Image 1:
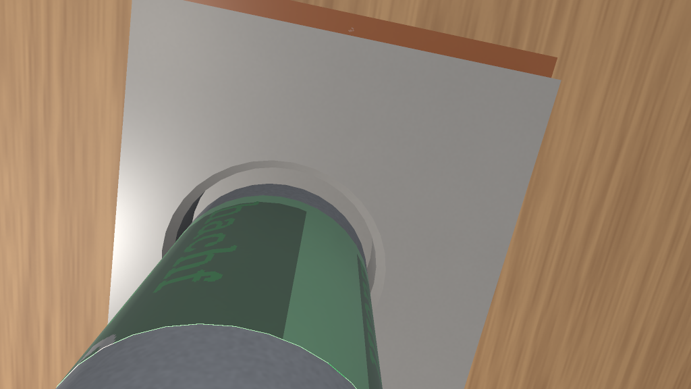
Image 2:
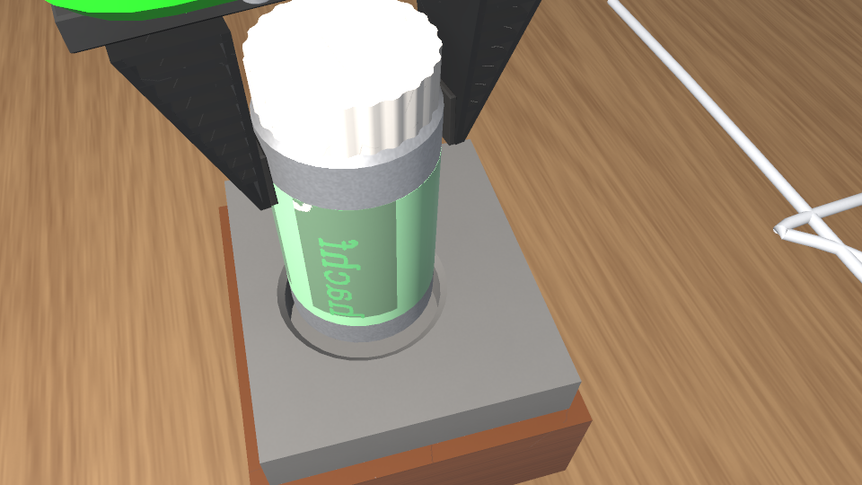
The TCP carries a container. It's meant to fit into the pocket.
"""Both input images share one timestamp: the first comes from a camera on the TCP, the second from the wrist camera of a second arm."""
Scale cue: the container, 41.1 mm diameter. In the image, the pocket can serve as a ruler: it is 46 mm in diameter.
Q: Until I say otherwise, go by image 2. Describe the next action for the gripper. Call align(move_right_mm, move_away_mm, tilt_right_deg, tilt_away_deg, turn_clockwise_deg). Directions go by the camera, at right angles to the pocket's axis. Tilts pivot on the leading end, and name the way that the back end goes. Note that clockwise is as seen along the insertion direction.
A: align(0.0, 0.0, 0, 0, 0)
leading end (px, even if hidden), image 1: x=274, y=269
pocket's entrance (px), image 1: x=274, y=269
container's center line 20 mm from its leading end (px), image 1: x=261, y=316
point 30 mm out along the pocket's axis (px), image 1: x=252, y=346
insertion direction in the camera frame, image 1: [-0.01, -0.29, 0.96]
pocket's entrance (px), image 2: x=362, y=285
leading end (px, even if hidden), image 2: x=362, y=284
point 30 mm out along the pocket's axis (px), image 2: x=357, y=219
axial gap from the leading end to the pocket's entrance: 0.2 mm
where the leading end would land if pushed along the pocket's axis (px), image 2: x=363, y=285
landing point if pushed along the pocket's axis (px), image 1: x=274, y=269
